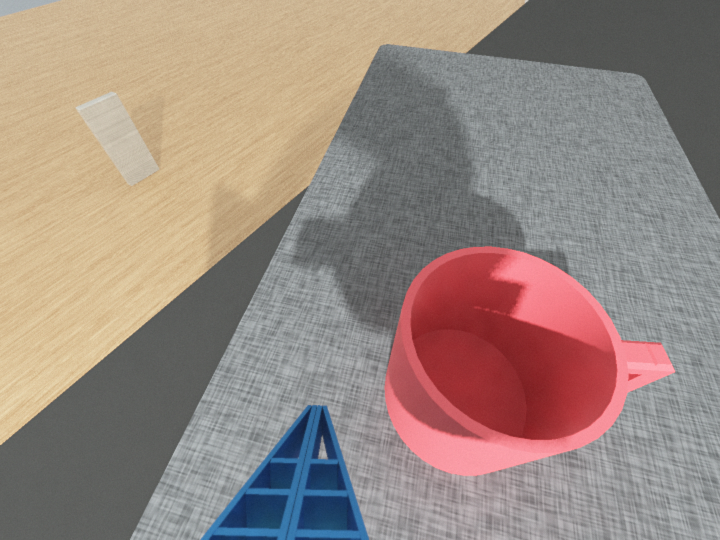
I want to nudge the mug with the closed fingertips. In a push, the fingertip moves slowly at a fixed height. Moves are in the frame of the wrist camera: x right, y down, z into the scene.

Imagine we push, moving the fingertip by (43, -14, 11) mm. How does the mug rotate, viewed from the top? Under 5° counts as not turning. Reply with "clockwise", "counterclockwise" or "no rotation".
no rotation

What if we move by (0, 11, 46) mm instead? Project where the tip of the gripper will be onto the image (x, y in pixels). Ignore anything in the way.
(329, 401)

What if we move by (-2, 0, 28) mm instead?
(321, 391)
